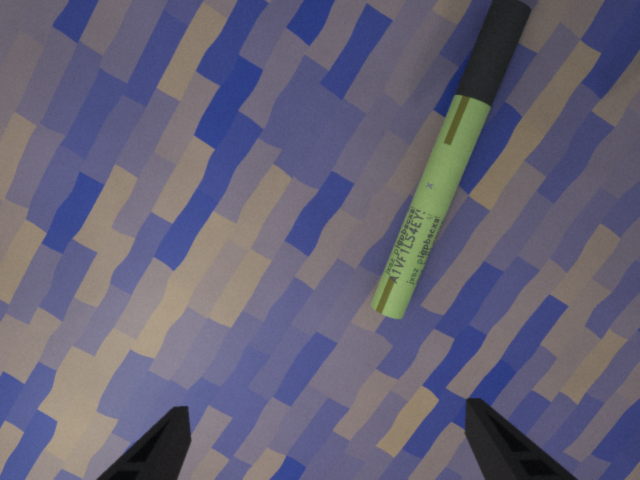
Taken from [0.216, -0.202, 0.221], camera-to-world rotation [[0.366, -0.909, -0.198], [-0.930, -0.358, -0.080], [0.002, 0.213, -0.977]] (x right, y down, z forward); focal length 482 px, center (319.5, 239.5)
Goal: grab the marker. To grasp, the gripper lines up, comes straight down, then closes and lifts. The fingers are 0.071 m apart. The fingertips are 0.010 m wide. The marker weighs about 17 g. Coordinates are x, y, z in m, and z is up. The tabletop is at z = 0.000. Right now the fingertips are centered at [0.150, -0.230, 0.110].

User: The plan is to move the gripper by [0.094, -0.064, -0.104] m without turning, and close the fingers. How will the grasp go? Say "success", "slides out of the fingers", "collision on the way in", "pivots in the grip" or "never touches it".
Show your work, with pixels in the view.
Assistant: Open fingertips: [456, 155] and [617, 150]
Their height above the table: 0.005 m
Way in: a finger hits the marker at [454, 157].
Answer: collision on the way in

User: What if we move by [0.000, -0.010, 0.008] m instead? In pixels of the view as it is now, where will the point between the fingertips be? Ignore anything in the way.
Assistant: [367, 452]

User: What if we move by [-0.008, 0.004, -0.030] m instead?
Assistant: [303, 383]

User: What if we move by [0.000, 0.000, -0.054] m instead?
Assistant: [324, 335]
